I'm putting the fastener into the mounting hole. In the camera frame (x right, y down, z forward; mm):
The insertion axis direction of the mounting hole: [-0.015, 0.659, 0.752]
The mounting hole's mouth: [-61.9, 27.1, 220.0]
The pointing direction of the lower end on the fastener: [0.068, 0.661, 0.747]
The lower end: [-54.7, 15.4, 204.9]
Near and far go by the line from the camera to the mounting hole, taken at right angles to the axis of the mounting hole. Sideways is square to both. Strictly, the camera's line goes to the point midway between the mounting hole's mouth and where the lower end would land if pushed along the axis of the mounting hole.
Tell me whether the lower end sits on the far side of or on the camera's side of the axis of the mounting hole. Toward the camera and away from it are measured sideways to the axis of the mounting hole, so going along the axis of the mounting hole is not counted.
camera's side

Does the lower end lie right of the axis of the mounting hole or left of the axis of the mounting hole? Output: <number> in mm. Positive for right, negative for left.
5.8

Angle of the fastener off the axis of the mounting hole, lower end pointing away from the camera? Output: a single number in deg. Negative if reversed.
-2.2

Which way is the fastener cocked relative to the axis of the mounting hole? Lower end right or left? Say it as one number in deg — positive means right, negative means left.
4.2
